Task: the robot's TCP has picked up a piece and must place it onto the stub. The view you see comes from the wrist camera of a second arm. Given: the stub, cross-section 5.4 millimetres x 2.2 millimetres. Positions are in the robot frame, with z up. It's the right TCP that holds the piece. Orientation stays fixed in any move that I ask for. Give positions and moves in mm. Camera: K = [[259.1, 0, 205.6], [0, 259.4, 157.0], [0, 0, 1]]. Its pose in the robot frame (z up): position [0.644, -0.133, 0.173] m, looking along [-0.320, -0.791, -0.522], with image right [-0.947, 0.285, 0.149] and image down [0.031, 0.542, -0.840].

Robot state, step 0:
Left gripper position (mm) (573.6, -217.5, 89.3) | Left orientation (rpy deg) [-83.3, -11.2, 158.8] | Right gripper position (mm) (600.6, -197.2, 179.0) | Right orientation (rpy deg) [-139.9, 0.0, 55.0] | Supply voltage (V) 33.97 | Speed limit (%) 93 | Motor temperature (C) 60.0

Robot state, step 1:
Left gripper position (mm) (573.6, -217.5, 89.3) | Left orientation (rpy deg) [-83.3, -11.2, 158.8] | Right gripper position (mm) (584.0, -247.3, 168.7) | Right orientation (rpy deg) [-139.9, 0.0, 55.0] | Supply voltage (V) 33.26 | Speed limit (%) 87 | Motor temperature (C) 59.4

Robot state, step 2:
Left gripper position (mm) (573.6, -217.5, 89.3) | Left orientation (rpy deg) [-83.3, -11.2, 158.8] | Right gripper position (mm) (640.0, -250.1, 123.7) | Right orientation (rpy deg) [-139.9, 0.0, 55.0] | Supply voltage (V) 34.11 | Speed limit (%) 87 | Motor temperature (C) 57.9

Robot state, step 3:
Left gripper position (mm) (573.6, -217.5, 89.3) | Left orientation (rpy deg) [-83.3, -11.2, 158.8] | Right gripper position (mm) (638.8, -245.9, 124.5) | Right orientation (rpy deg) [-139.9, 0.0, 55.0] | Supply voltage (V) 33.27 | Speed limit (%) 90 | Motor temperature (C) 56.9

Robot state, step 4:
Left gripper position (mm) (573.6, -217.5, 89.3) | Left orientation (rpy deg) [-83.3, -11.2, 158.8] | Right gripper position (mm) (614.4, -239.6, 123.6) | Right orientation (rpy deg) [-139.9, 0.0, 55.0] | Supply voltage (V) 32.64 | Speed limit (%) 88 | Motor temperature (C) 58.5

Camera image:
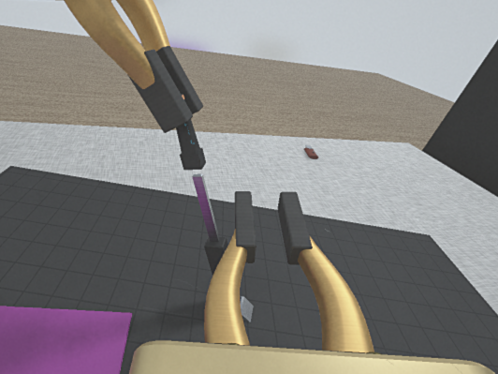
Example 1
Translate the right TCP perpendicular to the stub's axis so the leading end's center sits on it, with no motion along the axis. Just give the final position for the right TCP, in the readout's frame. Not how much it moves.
(614.4, -239.6, 123.6)
